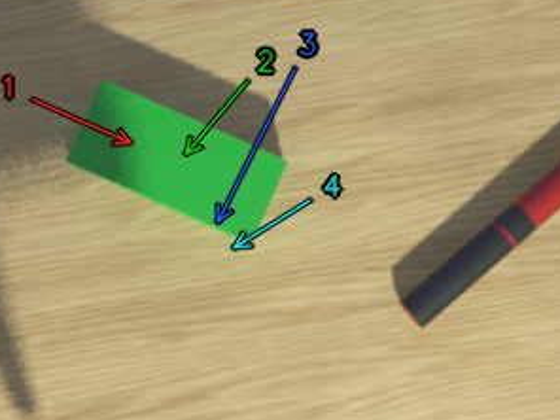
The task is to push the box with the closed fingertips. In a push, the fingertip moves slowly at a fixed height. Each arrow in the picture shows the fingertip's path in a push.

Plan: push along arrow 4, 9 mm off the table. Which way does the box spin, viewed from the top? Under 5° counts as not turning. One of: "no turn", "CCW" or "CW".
CW
